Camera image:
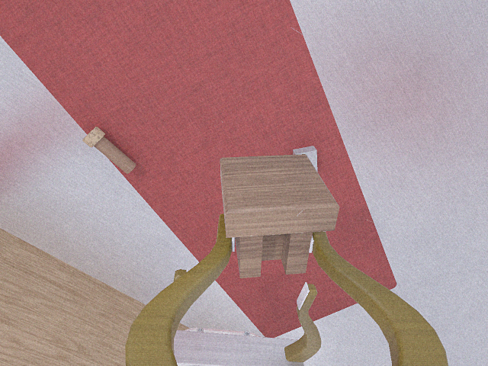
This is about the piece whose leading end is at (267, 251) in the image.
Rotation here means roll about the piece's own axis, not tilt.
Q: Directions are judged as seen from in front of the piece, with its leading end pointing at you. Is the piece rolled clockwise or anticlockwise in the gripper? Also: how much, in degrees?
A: 7° clockwise
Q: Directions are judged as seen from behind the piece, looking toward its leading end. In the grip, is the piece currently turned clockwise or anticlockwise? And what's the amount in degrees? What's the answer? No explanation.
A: 7° anticlockwise
